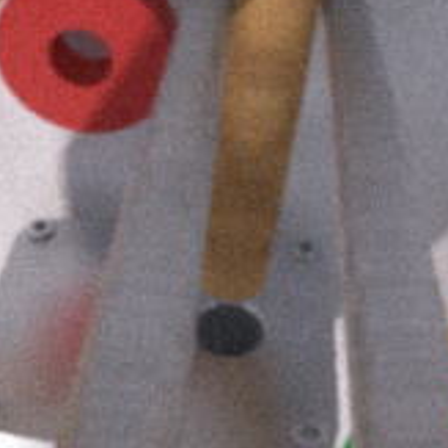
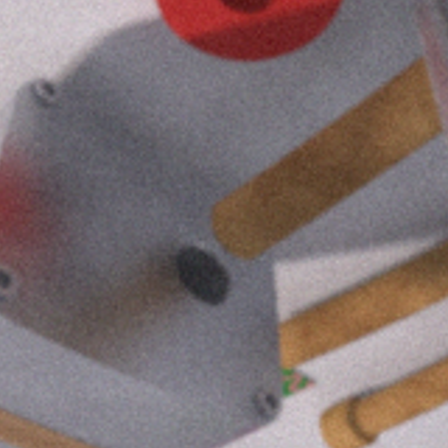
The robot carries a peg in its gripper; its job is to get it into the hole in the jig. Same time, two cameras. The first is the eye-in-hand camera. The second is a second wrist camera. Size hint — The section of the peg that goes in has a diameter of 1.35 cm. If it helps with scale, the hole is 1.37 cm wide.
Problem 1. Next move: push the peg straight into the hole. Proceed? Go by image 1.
Not yet. Swing the peg's back end 6.2° left and 3.8° towards the camera, pivoting on its tip. Shift the peg 5 mm towards the camera. Then push it straight in.
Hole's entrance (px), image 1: (228, 328)
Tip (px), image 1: (229, 283)
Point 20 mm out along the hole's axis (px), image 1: (229, 258)
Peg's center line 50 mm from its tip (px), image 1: (268, 58)
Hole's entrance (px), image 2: (203, 273)
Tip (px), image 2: (227, 235)
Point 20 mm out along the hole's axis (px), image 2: (273, 225)
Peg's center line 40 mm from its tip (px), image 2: (388, 125)
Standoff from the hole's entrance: 7 mm
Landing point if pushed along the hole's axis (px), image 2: (203, 252)
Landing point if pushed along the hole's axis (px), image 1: (229, 307)
